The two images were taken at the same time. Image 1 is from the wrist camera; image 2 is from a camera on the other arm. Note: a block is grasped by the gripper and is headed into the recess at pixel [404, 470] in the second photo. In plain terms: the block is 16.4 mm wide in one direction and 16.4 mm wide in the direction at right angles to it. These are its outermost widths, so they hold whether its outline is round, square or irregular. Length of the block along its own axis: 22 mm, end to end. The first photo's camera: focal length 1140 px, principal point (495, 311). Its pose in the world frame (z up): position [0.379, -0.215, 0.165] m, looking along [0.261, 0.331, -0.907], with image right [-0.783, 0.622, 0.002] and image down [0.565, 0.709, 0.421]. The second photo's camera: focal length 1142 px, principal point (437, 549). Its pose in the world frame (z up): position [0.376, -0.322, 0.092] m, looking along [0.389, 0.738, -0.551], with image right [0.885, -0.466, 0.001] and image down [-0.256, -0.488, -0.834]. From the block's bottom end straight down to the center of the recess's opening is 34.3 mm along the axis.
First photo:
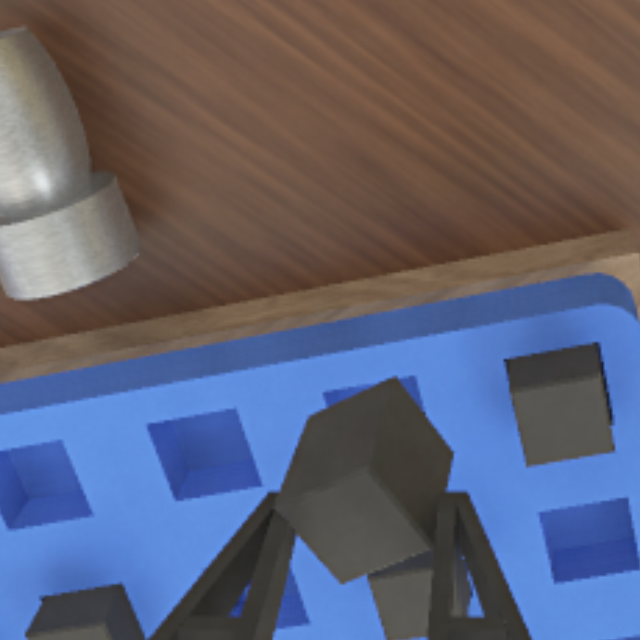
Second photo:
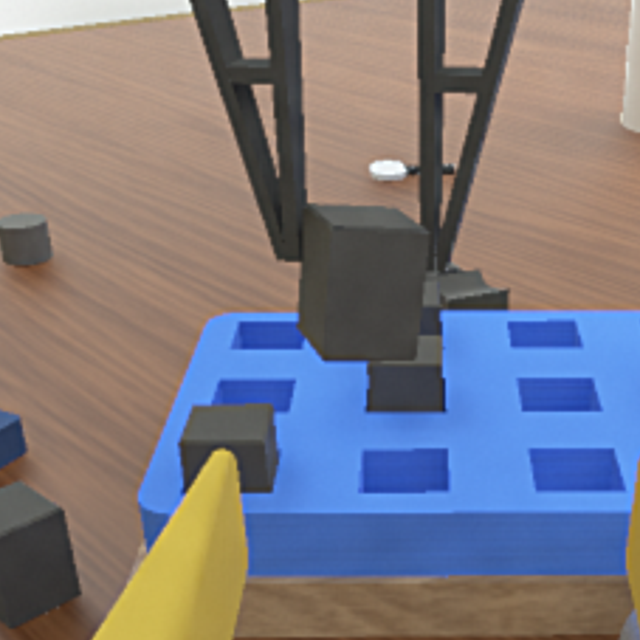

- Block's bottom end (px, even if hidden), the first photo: (382, 432)
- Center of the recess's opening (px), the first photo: (380, 424)
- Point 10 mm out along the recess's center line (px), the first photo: (375, 452)
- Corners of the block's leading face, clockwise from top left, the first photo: (313, 415), (395, 377), (449, 449), (369, 483)
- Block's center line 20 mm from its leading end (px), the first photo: (356, 519)
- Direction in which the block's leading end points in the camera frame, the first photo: [0.09, -0.52, 0.85]
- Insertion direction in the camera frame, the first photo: [0.00, -0.42, 0.91]
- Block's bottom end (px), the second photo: (355, 346)
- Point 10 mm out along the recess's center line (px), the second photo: (403, 425)
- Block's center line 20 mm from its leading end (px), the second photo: (365, 228)
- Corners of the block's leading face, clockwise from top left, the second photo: (300, 332), (383, 332), (411, 361), (324, 362)
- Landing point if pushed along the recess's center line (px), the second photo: (362, 516)
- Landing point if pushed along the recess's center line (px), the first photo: (398, 334)

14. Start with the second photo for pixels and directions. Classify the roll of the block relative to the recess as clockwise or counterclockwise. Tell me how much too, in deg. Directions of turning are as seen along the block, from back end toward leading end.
Counterclockwise, 20°

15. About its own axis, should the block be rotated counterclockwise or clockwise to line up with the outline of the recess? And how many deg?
Clockwise, 20°

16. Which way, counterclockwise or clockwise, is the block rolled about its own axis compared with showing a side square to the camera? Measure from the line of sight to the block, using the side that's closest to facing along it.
Counterclockwise

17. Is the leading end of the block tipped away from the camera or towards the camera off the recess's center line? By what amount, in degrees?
Towards, 5°

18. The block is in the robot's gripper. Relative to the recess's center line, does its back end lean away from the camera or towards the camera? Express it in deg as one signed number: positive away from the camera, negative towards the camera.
5

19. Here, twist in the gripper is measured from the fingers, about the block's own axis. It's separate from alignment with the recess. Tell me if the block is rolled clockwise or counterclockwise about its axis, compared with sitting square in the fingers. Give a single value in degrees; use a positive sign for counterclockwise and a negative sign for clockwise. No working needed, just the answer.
31

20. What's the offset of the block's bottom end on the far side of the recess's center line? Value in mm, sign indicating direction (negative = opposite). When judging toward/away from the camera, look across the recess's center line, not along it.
-17.3

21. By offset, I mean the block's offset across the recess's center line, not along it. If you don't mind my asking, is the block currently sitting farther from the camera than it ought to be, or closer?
closer

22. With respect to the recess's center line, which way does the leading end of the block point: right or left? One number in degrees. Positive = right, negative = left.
-7

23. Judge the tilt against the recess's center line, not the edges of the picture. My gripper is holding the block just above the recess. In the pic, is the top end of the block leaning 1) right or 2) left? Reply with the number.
1

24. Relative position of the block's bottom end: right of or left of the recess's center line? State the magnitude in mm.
Left, 8.5 mm
